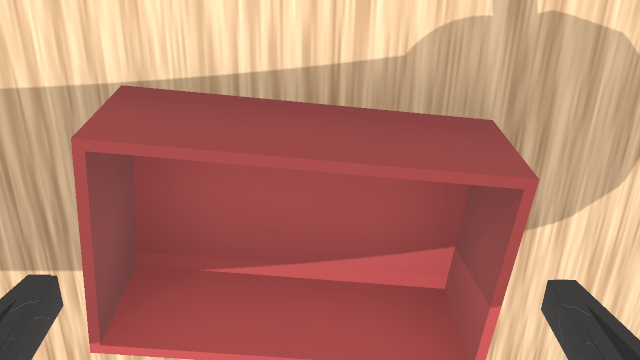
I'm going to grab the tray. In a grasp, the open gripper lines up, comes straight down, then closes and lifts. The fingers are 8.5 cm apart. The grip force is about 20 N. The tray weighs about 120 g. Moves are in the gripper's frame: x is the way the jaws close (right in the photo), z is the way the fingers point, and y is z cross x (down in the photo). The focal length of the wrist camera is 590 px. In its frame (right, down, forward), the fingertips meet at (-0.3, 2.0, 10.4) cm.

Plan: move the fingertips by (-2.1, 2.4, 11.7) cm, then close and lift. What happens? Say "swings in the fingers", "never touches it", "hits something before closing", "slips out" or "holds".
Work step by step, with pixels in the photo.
Open fingertips: (133, 150) and (363, 153)
Their height above the table: 2.4 cm
Way in: a finger hits the tray at (86, 178).
Answer: hits something before closing

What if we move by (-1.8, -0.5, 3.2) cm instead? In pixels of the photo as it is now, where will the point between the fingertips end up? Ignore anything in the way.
(224, 182)

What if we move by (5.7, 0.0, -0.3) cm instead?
(632, 305)
